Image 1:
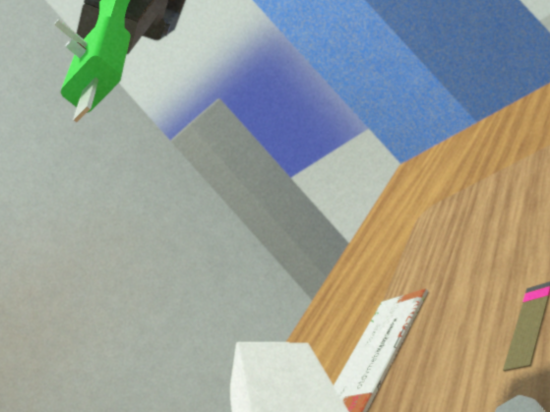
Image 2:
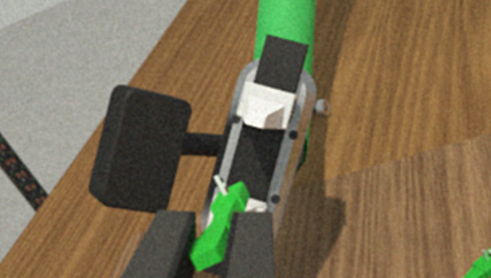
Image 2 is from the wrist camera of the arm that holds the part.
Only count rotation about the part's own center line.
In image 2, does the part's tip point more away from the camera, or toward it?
Away
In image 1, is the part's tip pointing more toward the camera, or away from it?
Toward
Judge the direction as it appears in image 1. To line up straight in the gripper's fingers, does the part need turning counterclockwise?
Yes
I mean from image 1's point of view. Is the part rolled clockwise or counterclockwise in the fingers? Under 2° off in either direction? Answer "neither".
Clockwise
